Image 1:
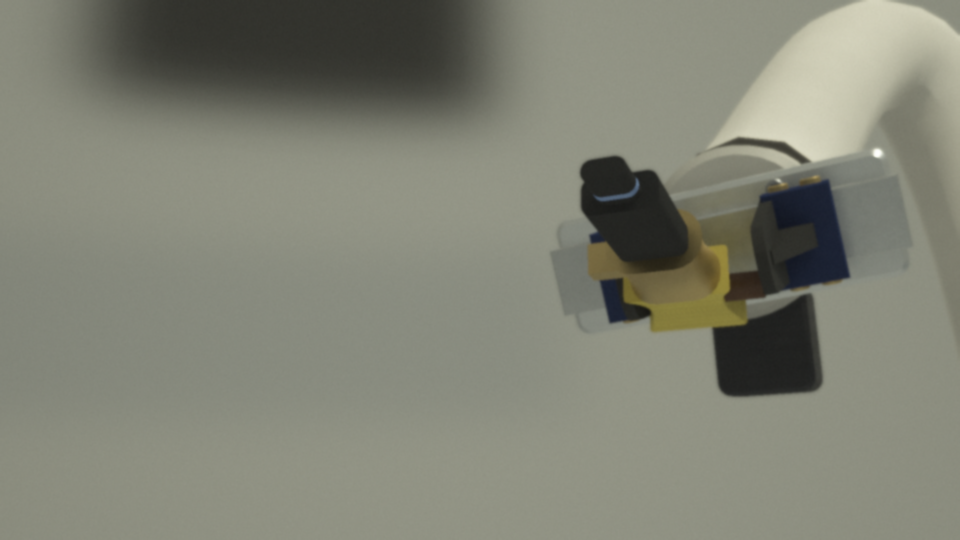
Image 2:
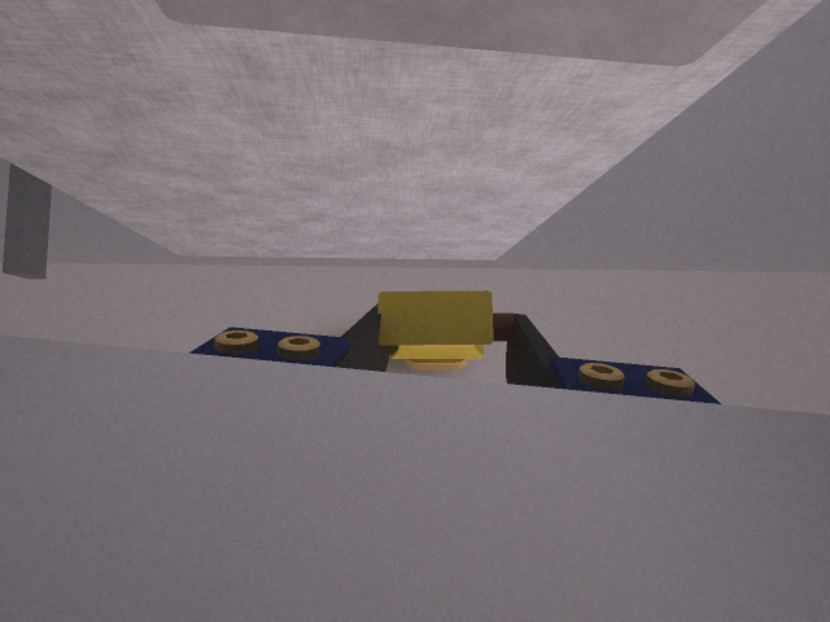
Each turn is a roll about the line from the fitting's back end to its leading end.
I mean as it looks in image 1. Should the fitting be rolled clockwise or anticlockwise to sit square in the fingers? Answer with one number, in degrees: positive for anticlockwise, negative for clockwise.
6
